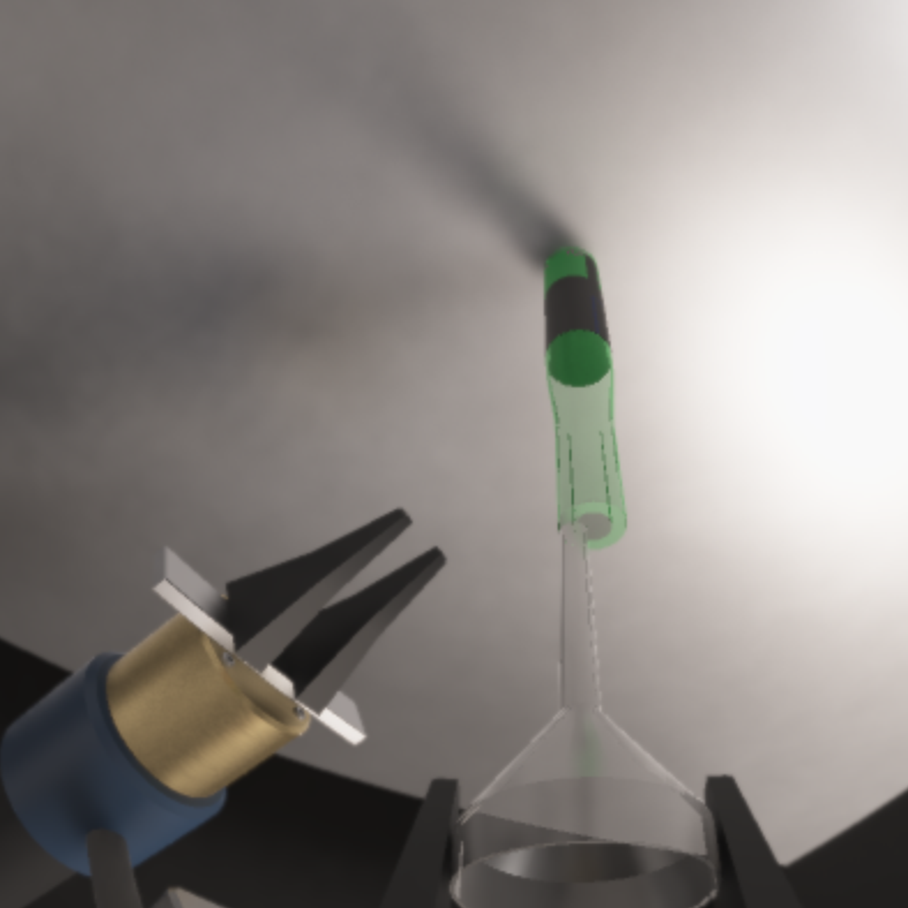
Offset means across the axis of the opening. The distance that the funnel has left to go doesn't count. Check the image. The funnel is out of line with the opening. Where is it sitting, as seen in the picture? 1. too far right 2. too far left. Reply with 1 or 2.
2

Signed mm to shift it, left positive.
-4.2 mm

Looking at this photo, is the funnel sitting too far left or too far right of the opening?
It's sitting too far left.
